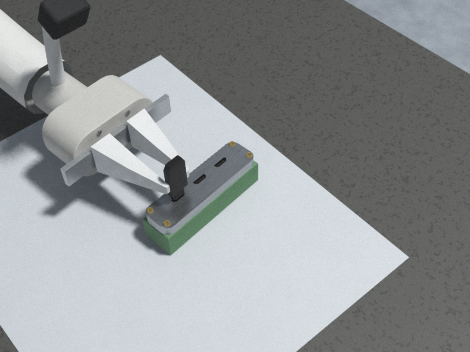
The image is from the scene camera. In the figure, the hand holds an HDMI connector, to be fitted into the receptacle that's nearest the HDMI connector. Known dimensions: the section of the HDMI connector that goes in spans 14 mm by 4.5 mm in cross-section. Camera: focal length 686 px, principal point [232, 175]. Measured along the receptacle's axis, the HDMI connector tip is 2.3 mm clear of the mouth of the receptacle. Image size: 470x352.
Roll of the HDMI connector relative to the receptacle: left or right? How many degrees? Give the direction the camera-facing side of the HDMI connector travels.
0°
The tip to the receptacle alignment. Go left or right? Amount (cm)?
left, 0.01 cm
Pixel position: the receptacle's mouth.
[178, 197]
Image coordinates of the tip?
[178, 195]
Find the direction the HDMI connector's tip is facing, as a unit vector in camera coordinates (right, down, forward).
[0.03, 0.65, 0.76]
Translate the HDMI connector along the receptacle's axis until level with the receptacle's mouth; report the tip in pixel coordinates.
[178, 197]
